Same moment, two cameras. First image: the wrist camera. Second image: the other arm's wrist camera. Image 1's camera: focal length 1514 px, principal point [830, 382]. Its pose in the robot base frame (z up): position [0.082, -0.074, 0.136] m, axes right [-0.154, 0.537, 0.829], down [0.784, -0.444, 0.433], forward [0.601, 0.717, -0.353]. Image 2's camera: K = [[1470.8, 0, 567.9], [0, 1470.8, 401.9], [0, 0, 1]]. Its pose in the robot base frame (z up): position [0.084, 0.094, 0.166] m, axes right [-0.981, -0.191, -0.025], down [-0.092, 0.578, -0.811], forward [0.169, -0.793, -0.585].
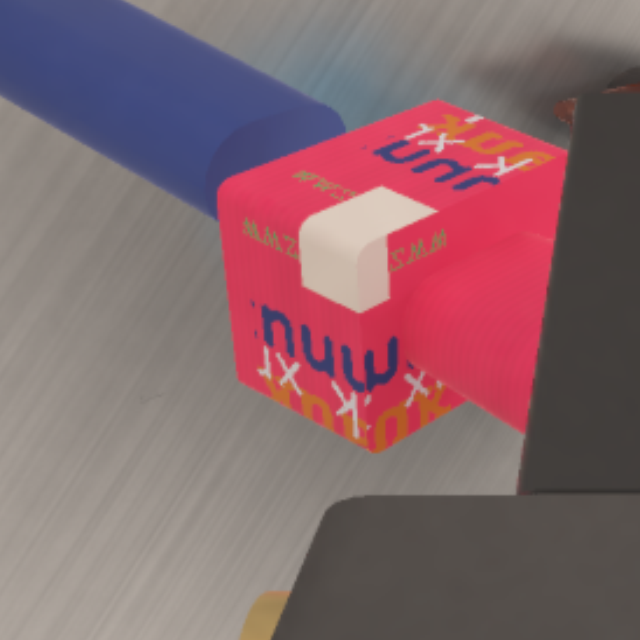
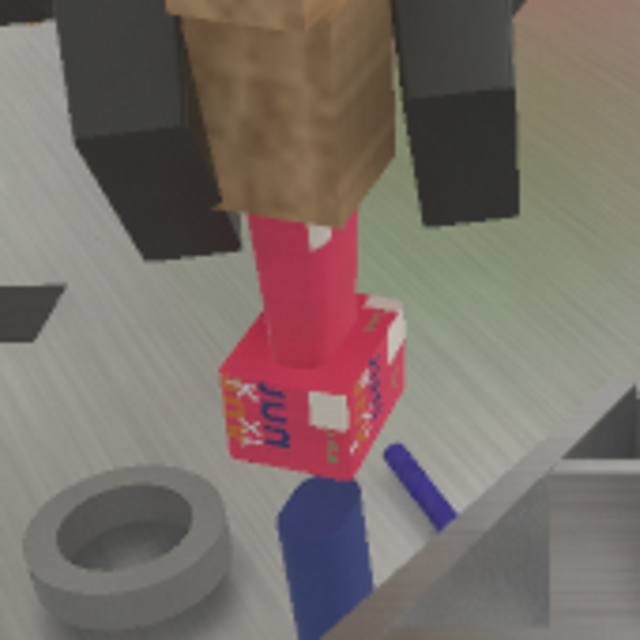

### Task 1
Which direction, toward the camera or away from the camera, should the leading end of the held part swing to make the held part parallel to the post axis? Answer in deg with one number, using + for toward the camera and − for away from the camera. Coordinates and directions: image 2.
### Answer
2

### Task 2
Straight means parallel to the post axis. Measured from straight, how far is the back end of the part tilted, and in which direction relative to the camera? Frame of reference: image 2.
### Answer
2°, toward the camera

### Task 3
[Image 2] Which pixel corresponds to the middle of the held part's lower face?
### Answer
[320, 420]

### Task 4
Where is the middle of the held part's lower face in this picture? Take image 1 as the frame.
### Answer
[341, 236]

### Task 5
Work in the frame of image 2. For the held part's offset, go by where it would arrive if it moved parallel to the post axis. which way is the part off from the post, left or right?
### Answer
right

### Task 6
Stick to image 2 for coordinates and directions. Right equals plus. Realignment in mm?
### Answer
-1.5 mm

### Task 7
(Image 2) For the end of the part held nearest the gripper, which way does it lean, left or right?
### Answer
right

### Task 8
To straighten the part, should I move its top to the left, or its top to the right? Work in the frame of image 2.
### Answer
Top to the left

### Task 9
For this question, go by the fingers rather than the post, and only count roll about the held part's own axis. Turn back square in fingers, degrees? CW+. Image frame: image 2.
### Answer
-21°

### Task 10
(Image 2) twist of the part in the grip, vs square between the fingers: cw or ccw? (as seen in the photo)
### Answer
cw

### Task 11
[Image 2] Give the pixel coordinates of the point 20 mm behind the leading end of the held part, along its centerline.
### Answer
[308, 254]

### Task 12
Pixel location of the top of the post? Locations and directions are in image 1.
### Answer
[278, 165]

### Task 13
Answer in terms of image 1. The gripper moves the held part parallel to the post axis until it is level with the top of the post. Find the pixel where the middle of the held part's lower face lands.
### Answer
[238, 179]

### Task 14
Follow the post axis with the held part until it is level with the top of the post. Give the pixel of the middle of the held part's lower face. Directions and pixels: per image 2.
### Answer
[330, 487]

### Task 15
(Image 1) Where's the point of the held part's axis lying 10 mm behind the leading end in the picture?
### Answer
[467, 294]

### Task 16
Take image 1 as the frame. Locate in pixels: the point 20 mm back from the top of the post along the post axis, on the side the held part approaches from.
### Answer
[517, 296]

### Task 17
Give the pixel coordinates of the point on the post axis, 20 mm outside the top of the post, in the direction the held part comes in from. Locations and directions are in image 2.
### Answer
[293, 347]

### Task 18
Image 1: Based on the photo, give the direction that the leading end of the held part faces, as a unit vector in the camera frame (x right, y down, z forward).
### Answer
[-0.84, -0.37, 0.39]

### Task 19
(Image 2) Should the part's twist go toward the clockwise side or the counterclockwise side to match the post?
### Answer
clockwise

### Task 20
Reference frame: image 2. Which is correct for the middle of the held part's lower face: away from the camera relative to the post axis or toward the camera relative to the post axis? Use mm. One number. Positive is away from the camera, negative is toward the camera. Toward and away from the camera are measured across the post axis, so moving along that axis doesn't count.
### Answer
2.7

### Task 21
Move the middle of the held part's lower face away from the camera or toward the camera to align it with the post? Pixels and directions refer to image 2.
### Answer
toward

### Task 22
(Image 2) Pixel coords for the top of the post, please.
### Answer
[319, 505]

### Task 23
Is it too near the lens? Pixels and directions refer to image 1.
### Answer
Yes

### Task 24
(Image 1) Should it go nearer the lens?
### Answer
No
